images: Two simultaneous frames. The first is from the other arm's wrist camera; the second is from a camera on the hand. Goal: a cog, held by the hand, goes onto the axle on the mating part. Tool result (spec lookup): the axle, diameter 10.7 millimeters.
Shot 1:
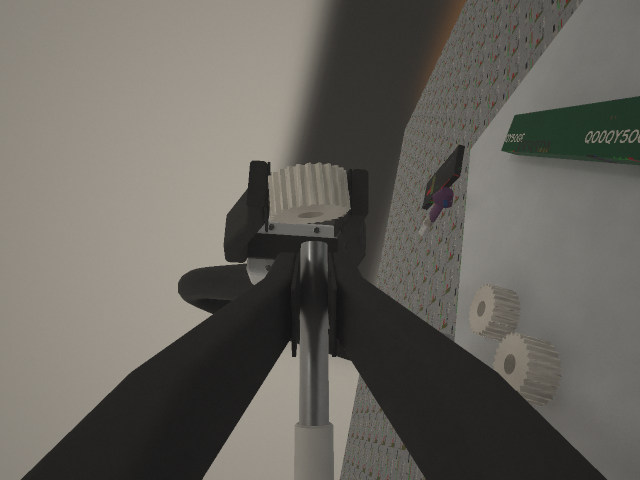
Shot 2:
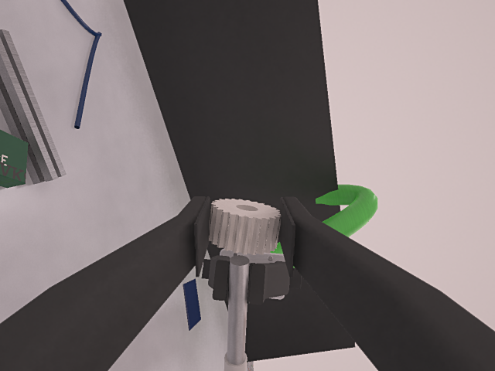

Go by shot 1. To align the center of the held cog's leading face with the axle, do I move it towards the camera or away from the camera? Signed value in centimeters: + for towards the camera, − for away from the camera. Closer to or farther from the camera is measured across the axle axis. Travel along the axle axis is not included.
+0.6
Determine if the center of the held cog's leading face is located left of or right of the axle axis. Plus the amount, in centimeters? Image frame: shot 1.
0.1 cm left
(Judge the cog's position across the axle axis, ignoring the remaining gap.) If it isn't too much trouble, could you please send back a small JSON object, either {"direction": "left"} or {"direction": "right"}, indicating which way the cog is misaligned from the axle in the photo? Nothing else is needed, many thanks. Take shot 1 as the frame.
{"direction": "left"}
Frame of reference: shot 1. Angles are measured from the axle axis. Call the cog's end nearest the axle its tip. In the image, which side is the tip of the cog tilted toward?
Right
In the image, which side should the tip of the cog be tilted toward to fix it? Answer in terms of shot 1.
Left
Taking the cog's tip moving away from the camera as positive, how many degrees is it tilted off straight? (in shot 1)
7°
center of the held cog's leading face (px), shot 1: [310, 215]
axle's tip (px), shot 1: [314, 244]
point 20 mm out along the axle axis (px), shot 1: [314, 199]
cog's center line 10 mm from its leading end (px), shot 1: [308, 192]
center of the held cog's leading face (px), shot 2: [241, 240]
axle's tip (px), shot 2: [239, 260]
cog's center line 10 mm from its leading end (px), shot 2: [244, 221]
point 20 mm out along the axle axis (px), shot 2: [240, 226]
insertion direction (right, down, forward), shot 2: [-0.04, 0.96, 0.28]
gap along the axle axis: 1.5 cm
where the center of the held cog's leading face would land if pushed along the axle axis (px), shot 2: [240, 267]
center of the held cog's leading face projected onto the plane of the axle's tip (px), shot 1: [310, 249]
